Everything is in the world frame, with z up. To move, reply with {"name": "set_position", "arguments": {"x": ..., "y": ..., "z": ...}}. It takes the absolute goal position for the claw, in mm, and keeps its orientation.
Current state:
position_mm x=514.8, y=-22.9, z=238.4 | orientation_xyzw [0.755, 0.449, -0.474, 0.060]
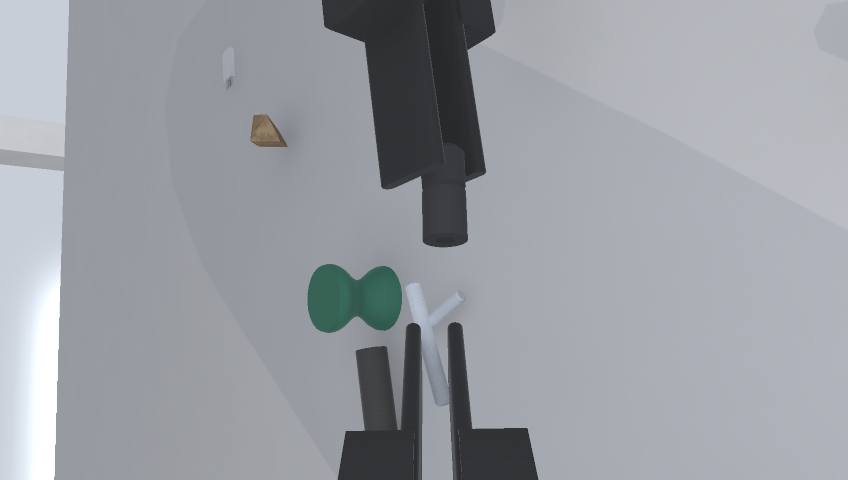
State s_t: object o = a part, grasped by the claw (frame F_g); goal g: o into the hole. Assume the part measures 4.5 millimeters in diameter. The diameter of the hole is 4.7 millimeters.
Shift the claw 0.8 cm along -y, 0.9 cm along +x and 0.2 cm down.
{"name": "set_position", "arguments": {"x": 523.8, "y": -30.9, "z": 236.4}}
